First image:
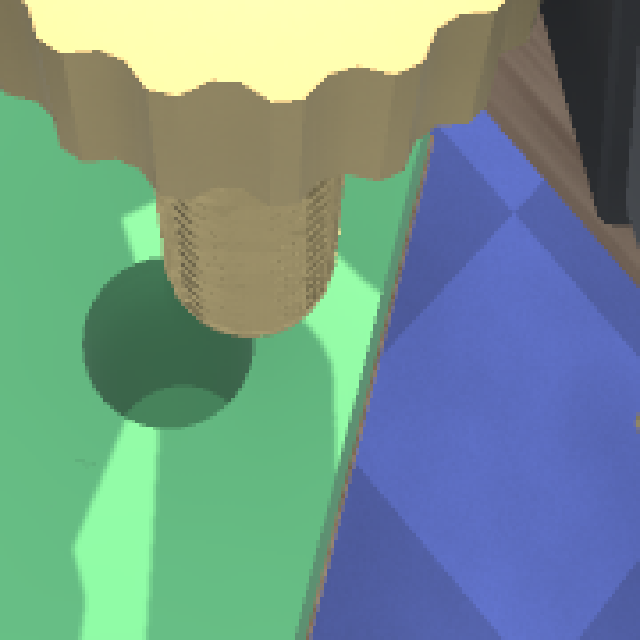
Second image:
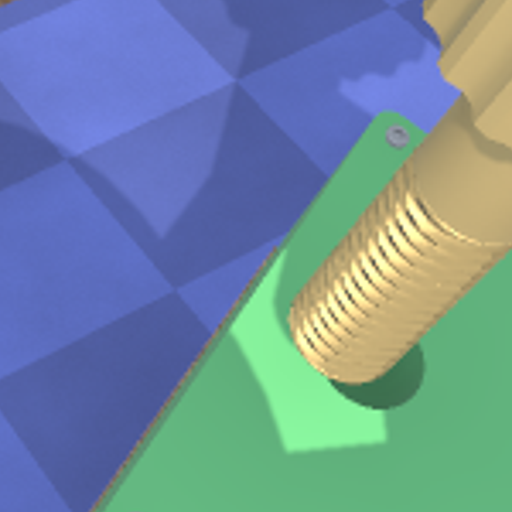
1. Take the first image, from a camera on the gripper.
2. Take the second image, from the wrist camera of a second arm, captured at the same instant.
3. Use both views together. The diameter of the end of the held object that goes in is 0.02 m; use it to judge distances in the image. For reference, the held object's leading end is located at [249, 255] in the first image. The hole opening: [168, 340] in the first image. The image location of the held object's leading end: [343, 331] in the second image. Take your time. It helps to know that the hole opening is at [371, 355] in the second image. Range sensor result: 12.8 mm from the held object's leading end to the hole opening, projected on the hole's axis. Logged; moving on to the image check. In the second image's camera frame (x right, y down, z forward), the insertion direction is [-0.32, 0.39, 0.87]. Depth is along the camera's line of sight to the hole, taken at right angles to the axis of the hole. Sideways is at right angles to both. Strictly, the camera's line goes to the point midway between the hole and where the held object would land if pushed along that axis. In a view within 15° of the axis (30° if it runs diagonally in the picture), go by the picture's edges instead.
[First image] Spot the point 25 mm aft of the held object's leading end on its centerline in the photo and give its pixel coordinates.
[249, 174]

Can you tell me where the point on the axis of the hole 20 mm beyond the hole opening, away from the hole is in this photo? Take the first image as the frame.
[161, 285]

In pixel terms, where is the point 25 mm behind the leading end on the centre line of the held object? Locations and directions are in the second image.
[408, 259]

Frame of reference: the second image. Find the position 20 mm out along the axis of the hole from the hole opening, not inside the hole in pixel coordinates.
[421, 303]

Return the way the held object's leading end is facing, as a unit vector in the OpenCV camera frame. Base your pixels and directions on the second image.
[-0.32, 0.39, 0.87]

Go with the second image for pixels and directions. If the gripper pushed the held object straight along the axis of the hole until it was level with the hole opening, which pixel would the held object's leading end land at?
[313, 363]

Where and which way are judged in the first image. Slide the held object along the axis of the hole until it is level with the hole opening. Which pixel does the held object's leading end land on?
[249, 291]

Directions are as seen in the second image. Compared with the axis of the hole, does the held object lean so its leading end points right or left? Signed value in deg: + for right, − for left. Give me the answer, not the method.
0

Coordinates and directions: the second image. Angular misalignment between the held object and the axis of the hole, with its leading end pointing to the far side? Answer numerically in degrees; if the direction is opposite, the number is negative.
0

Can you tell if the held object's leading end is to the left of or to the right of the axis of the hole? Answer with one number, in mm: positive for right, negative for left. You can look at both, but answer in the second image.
-6

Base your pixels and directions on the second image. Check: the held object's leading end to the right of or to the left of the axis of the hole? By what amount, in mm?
6 mm left

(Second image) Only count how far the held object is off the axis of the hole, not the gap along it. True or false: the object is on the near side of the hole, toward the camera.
True

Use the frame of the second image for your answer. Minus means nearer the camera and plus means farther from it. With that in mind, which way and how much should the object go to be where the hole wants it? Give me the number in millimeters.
+10 mm
